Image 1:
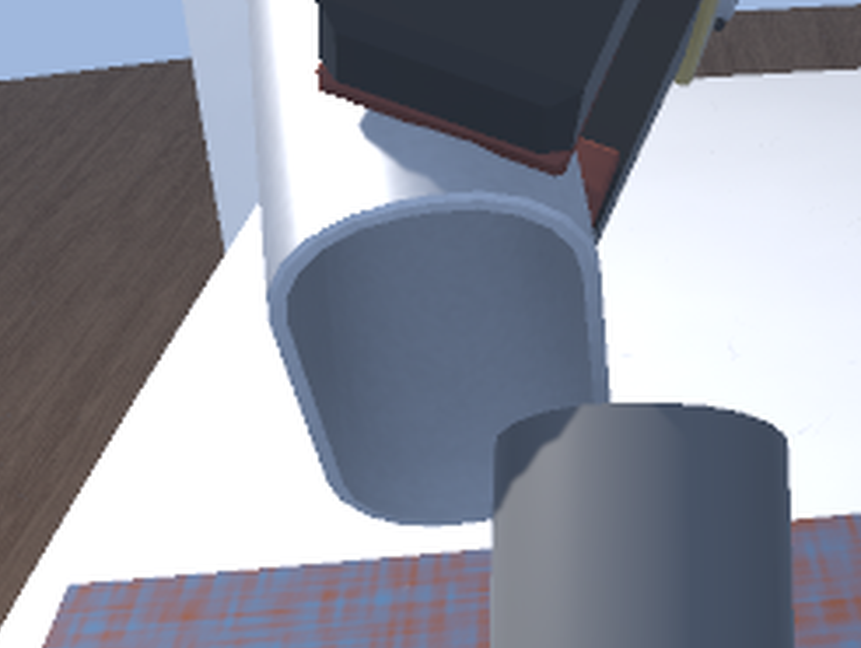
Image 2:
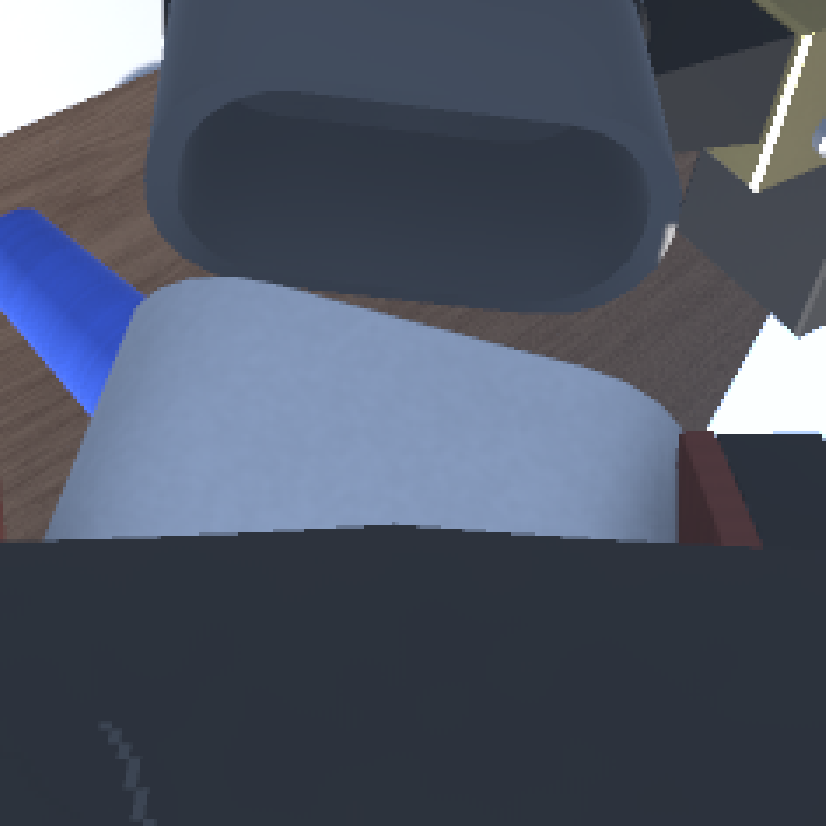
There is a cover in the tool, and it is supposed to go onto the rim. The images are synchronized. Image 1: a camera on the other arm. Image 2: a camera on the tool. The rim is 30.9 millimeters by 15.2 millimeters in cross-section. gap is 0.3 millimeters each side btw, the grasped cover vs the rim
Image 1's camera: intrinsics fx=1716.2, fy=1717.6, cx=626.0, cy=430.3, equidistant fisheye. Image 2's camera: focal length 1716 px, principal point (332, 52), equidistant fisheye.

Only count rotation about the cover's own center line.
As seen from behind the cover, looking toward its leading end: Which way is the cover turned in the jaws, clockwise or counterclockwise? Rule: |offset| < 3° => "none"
clockwise
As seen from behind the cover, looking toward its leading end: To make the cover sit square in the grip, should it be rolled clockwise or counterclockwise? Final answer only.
counterclockwise
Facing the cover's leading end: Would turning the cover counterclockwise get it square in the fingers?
no
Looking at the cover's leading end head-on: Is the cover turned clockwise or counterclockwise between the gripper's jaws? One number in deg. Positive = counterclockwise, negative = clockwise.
7
